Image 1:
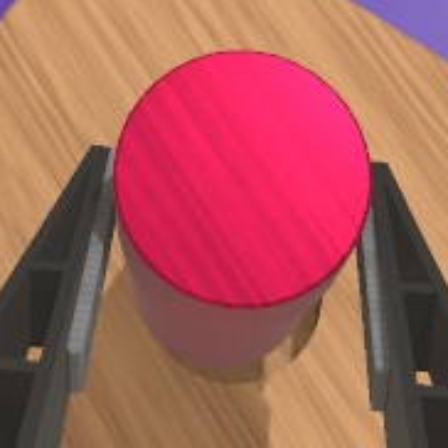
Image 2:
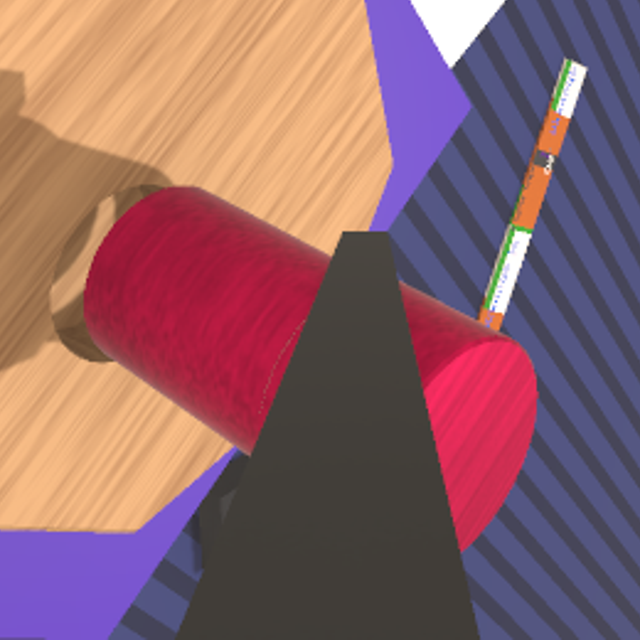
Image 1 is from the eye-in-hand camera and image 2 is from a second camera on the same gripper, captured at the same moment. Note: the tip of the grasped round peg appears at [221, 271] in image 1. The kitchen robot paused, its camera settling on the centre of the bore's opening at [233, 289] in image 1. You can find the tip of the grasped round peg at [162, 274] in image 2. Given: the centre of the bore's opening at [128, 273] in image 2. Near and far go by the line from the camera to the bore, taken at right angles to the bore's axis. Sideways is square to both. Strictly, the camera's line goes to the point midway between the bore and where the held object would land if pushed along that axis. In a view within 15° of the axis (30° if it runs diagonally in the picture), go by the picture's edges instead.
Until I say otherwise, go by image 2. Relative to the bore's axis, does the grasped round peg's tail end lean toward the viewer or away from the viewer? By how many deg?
0 degrees
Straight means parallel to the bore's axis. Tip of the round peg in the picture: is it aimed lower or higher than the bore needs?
higher
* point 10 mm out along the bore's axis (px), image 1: [235, 275]
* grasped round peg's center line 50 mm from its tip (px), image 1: [238, 192]
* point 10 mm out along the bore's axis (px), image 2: [169, 296]
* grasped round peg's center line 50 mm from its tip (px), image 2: [404, 422]
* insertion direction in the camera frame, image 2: [-0.72, -0.22, 0.66]
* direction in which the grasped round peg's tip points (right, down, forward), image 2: [-0.70, -0.25, 0.67]
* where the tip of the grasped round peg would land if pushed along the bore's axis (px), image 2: [133, 258]
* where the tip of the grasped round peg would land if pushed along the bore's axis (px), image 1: [220, 281]
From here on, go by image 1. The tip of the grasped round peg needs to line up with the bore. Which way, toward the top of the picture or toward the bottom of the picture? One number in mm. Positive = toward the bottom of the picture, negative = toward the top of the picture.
1.1
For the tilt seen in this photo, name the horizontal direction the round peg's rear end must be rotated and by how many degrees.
Left, 2°
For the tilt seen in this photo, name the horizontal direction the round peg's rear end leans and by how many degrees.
Right, 2°
